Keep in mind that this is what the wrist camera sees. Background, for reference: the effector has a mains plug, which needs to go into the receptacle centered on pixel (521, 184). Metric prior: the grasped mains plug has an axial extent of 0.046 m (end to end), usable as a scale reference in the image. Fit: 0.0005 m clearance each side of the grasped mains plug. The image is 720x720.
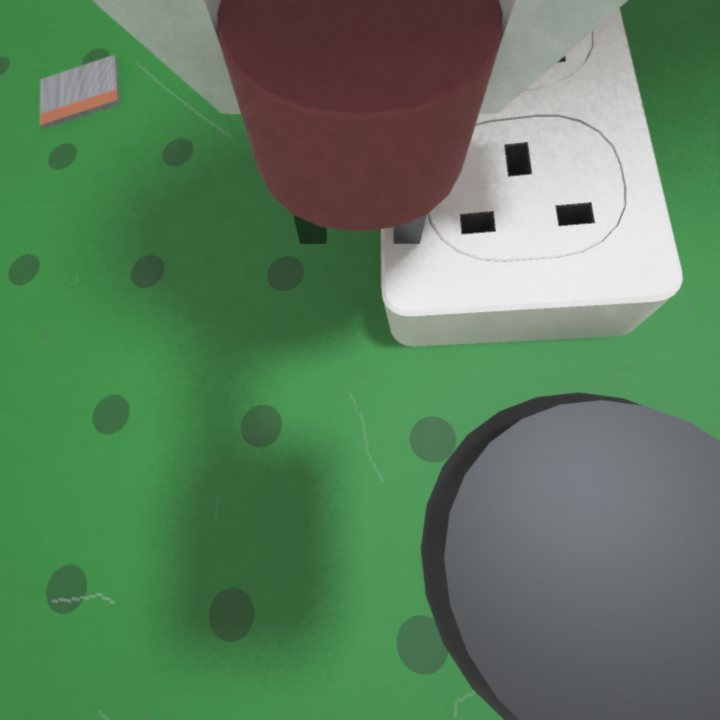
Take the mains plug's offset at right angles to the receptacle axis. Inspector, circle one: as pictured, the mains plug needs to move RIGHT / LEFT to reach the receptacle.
Right
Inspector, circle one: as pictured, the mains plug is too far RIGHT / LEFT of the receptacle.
Left
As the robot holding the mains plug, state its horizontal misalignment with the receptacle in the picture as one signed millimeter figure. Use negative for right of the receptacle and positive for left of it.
+38.5 mm
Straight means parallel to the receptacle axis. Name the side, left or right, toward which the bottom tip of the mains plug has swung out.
left
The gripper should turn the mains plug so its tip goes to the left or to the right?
So the tip goes to the right.
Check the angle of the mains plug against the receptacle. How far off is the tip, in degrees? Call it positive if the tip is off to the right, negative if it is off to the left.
-9°
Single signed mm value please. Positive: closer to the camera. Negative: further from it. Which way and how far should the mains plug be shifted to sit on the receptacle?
-6.4
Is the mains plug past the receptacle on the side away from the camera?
No
